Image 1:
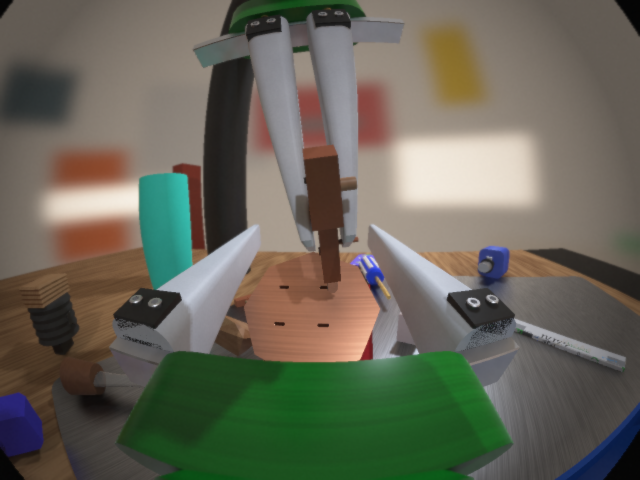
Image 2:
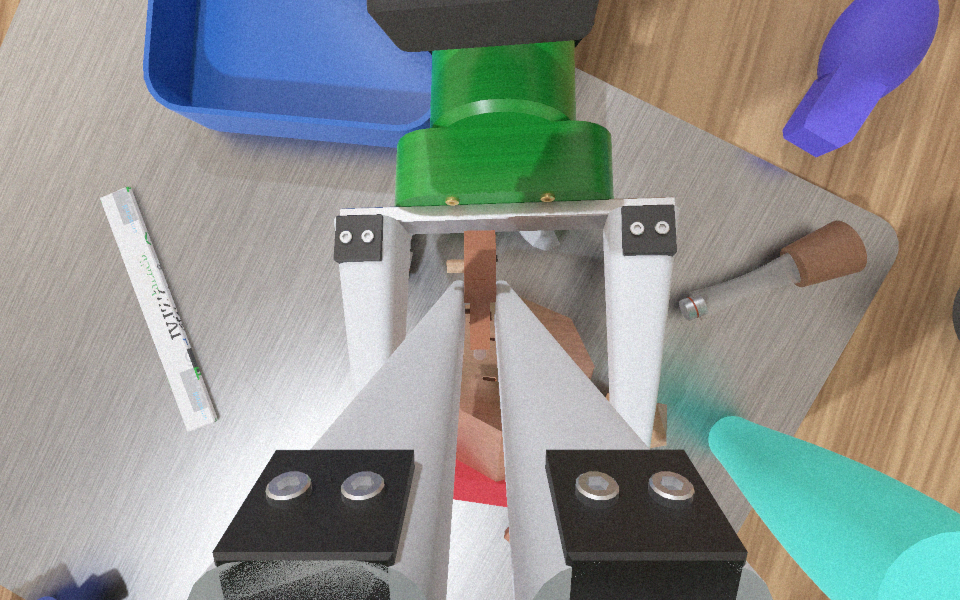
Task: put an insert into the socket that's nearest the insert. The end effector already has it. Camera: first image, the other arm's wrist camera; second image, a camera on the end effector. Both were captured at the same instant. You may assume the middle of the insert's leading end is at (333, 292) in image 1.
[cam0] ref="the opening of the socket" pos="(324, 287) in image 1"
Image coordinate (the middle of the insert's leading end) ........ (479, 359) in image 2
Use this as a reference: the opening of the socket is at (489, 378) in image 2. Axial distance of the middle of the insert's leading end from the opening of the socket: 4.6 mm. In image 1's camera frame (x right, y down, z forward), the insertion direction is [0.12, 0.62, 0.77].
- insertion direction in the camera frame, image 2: [-0.02, 0.67, 0.74]
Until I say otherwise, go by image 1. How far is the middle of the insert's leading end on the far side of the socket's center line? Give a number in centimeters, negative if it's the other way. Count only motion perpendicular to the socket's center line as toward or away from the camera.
-0.5
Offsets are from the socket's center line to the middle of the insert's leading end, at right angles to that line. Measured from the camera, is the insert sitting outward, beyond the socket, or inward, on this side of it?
Inward
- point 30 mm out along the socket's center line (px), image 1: (317, 251)
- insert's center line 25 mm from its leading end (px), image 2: (479, 322)
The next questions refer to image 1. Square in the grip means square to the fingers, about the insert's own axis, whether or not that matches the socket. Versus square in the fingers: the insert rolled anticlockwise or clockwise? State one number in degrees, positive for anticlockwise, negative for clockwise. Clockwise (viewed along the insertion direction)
2
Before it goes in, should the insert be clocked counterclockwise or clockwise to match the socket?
clockwise
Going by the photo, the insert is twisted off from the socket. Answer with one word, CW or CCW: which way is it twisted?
CCW
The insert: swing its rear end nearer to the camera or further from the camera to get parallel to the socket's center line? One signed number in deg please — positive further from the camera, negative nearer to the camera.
-7
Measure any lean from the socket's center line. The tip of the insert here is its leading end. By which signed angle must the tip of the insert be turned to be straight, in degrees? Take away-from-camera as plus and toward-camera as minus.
+7°
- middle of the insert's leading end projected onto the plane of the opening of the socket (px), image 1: (333, 296)
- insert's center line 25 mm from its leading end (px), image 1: (329, 256)
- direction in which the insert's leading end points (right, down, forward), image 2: [0.00, 0.58, 0.82]
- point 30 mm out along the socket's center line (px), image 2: (492, 326)
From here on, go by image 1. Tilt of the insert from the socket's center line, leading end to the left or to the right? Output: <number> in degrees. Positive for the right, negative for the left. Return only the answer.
-2
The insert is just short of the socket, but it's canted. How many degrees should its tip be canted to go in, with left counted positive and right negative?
-2°
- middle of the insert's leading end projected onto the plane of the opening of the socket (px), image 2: (479, 366)
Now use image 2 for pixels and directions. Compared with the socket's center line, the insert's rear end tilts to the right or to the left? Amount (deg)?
1° left
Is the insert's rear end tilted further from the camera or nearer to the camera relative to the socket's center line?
nearer
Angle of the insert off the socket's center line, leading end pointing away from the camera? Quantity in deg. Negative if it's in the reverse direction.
7
